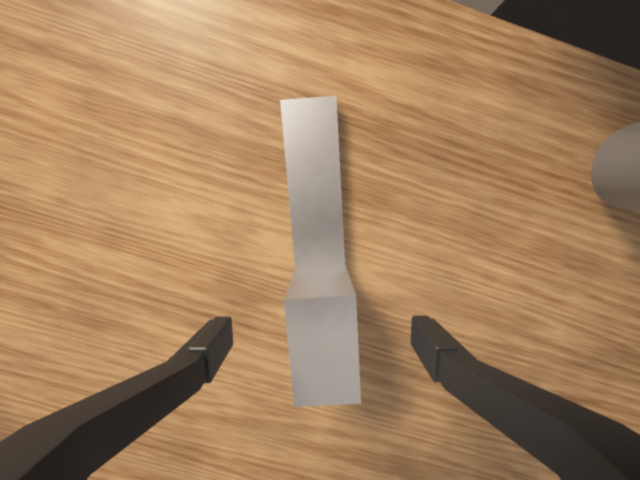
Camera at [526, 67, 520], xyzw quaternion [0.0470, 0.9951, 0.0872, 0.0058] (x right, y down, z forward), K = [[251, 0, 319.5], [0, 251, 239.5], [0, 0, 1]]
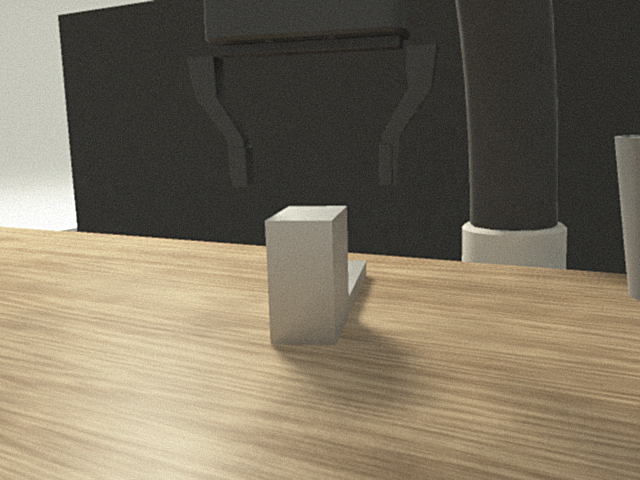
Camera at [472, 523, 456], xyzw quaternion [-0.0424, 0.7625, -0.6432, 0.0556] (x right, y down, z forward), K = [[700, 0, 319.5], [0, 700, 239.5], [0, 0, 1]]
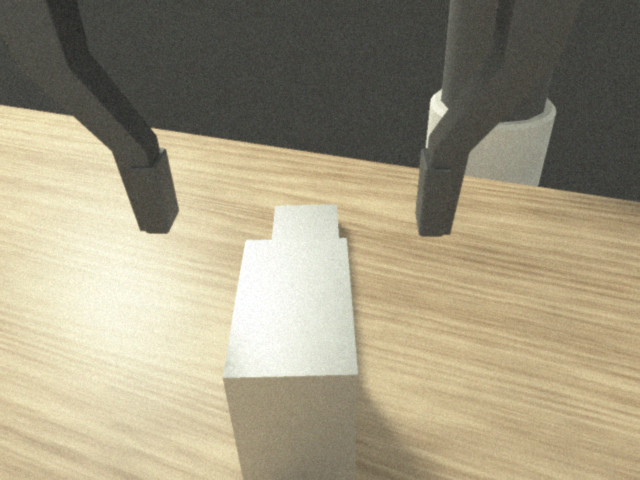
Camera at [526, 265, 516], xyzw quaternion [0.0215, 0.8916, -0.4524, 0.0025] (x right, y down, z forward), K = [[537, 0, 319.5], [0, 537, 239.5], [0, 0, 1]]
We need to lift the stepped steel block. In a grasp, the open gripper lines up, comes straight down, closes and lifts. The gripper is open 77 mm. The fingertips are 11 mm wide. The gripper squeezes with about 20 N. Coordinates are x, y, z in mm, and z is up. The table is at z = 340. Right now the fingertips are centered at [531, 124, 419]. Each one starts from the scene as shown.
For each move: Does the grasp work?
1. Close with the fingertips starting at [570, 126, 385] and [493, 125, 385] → Yes
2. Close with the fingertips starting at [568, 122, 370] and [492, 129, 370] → Yes
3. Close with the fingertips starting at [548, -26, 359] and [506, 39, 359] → No
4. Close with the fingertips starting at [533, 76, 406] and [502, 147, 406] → No
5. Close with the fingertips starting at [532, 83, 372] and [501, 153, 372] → No
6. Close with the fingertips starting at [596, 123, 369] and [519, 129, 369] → No
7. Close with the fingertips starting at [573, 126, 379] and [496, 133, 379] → Yes
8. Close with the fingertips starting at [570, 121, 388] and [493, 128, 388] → Yes
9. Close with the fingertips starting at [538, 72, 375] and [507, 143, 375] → No
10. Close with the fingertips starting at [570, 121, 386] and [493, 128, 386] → Yes
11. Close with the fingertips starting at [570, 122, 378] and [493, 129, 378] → Yes
